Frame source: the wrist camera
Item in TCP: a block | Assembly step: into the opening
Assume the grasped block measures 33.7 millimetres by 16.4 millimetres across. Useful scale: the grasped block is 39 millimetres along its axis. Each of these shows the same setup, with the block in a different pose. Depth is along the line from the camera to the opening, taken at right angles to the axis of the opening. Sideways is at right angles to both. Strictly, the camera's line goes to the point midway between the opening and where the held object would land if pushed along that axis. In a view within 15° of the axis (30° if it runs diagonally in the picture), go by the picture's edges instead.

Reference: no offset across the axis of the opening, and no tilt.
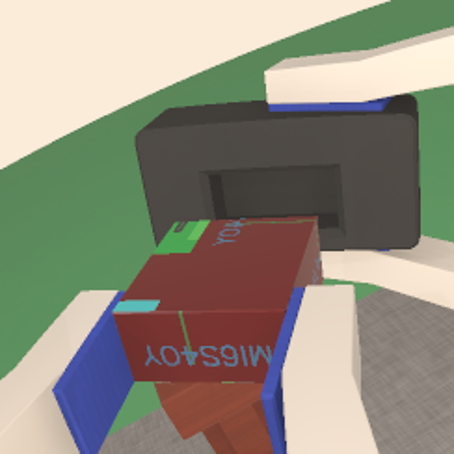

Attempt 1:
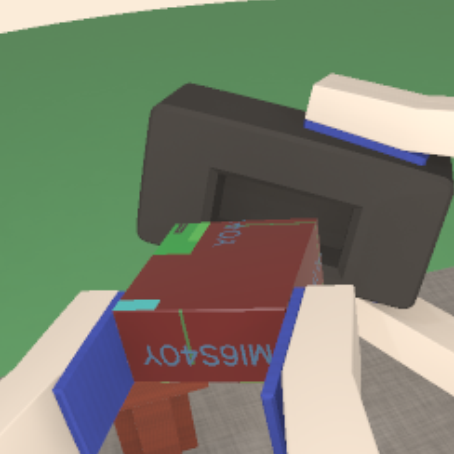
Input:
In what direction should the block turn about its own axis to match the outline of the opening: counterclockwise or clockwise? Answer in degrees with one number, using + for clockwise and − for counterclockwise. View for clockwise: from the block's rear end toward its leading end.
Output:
18
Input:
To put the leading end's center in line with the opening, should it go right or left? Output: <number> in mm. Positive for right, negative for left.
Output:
3
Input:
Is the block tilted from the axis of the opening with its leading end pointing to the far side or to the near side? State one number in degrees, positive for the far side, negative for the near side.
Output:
1
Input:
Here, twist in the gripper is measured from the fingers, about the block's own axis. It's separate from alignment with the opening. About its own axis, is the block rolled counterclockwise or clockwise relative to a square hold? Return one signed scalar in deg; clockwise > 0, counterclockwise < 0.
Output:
0
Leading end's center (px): (249, 252)
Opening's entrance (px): (276, 224)
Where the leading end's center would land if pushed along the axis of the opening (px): (260, 230)

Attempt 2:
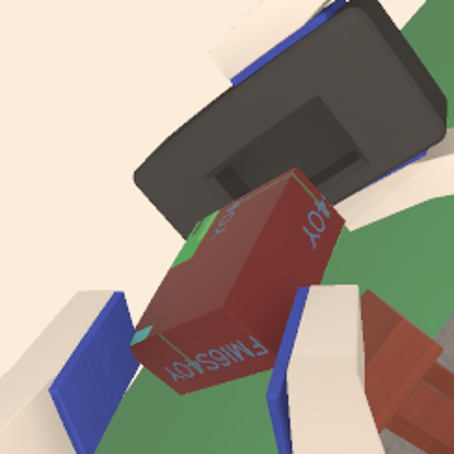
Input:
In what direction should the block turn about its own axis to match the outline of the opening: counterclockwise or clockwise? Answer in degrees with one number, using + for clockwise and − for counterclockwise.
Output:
0
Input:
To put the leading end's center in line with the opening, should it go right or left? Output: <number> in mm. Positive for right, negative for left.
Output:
-2
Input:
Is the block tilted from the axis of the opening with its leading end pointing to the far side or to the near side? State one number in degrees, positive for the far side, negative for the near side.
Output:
-15
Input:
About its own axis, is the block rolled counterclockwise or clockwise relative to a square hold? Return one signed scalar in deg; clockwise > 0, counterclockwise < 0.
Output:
-34
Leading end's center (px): (268, 220)
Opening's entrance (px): (282, 170)
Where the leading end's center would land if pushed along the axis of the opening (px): (287, 183)

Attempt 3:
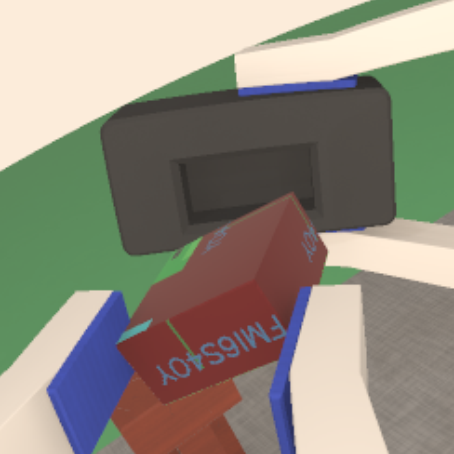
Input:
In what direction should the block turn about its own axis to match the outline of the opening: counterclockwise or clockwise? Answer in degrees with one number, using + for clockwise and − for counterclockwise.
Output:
24
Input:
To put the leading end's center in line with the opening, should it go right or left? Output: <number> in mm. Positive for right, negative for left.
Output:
-2
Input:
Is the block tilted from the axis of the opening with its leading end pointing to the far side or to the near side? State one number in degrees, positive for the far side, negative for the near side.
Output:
-6
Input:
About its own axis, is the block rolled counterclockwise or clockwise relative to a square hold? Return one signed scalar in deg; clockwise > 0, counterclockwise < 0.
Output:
-24
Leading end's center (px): (249, 250)
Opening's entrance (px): (247, 189)
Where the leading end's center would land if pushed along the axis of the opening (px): (252, 214)

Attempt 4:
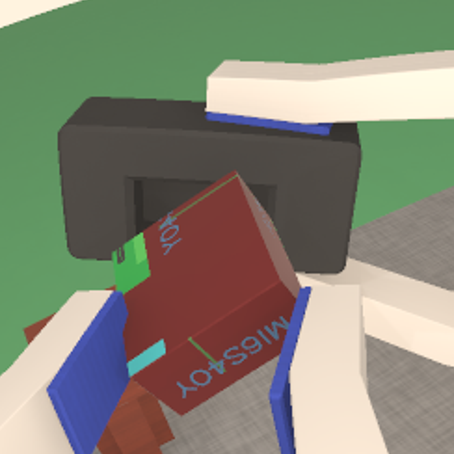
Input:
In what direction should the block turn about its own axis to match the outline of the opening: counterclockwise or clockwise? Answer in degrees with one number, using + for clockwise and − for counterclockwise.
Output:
34
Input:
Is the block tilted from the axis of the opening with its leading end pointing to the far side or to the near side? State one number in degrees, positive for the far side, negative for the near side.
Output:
-1
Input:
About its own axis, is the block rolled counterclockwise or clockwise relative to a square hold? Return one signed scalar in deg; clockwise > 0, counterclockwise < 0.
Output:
-19
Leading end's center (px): (191, 233)
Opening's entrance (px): (198, 218)
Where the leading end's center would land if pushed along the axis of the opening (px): (200, 200)
